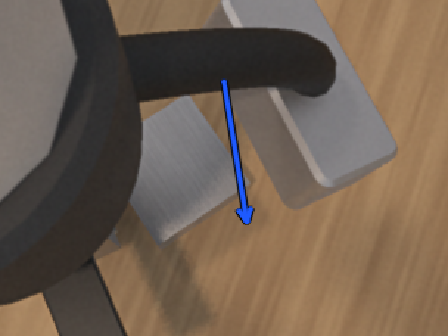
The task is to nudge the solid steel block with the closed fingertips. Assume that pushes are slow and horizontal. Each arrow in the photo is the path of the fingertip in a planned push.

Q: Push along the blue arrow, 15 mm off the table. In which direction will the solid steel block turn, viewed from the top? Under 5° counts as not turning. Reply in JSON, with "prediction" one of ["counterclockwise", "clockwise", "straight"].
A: {"prediction": "clockwise"}
